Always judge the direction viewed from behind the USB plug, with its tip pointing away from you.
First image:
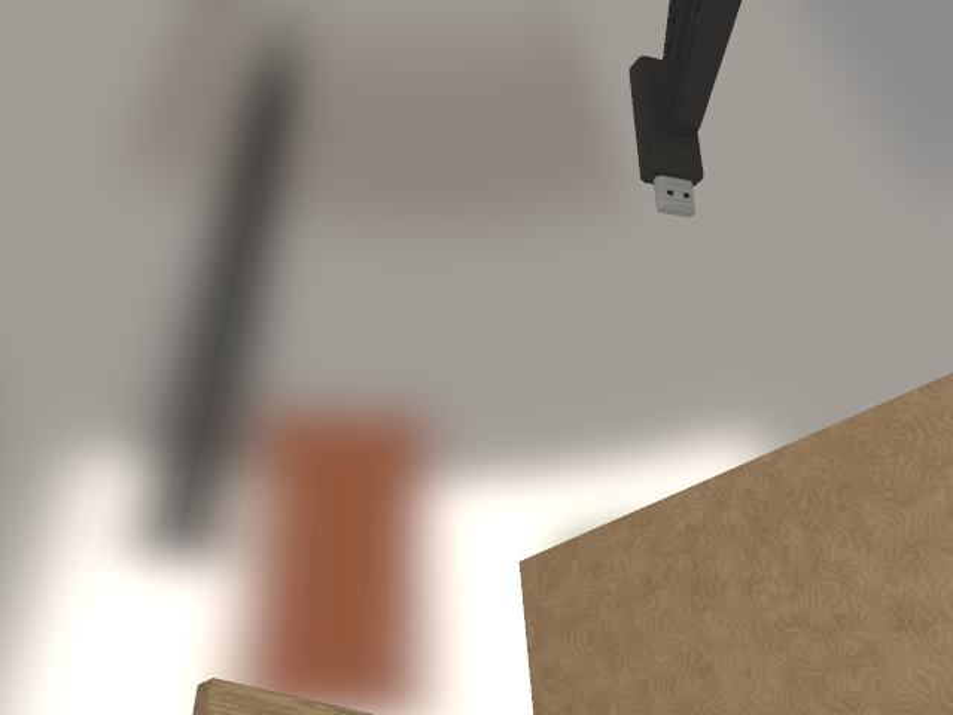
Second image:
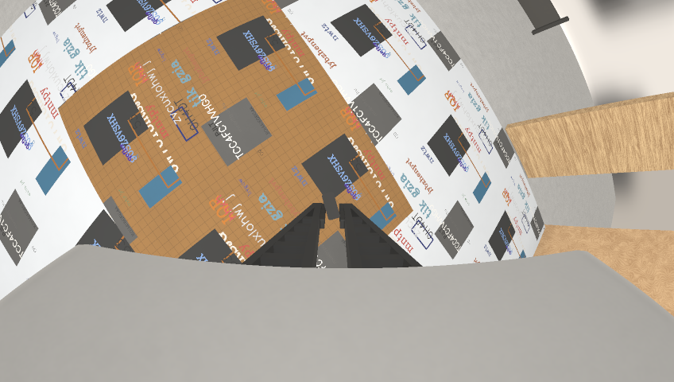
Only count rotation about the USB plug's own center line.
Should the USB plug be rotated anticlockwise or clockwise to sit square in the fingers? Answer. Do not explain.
clockwise
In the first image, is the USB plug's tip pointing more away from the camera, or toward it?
toward
